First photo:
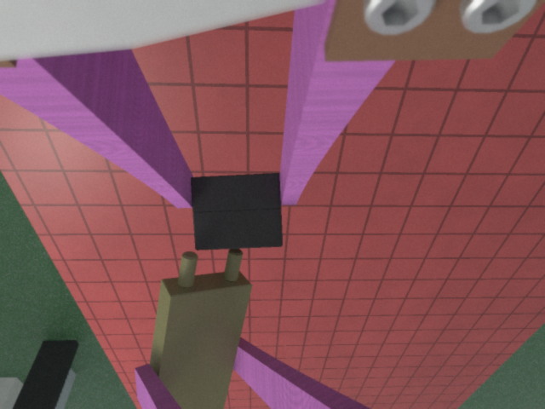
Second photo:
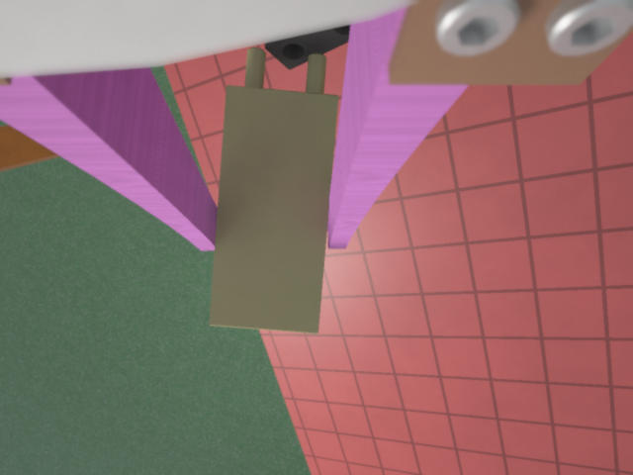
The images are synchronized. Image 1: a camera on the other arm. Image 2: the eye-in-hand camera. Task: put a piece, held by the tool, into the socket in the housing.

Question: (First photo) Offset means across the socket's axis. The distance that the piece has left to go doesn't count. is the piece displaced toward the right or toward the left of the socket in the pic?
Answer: toward the left
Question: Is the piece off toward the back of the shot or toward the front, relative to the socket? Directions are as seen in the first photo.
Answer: Toward the front
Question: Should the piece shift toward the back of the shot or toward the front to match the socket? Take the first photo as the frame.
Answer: Toward the back
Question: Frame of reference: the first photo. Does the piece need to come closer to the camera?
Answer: No.
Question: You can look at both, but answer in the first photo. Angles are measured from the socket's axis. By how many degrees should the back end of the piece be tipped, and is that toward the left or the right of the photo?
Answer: 13°, toward the right.
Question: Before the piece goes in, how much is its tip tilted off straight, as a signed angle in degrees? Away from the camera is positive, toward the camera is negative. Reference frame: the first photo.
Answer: -15°
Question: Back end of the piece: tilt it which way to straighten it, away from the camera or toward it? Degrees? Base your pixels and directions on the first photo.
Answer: Toward the camera, 15°
